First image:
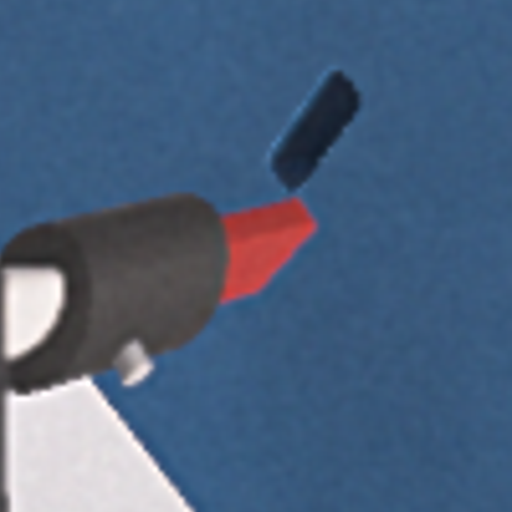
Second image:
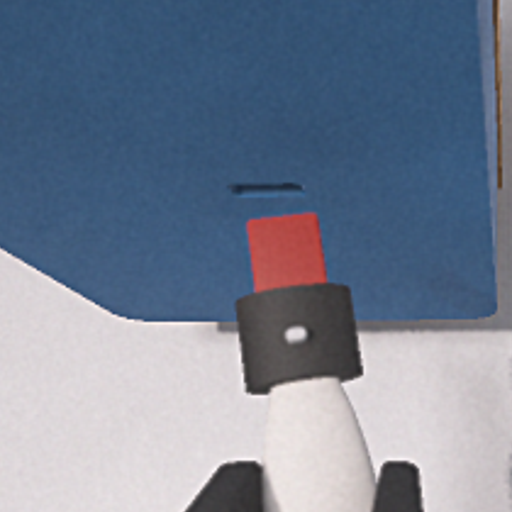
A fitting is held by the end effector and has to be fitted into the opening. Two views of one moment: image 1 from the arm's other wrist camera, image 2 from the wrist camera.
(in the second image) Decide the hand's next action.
Swing the fitting's tail end 11° left, pivoting on its leading end. Twist it 10° counterclockwise, as seen from its tail end. Shift the fitting 2 mm left and 6 mm farther from the camera. Then guide it straight in.
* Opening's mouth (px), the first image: [312, 131]
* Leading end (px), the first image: [277, 245]
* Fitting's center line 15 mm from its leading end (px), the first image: [81, 297]
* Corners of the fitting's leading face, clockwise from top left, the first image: [299, 194], [319, 224], [256, 293], [238, 264]
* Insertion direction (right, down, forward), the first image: [0.61, 0.01, 0.79]
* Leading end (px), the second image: [283, 220]
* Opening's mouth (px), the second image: [267, 190]
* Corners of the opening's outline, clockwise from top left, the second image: [226, 184], [299, 183], [306, 196], [236, 196]
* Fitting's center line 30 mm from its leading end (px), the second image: [321, 497]
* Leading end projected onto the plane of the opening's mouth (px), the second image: [287, 168]
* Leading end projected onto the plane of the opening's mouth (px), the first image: [335, 235]
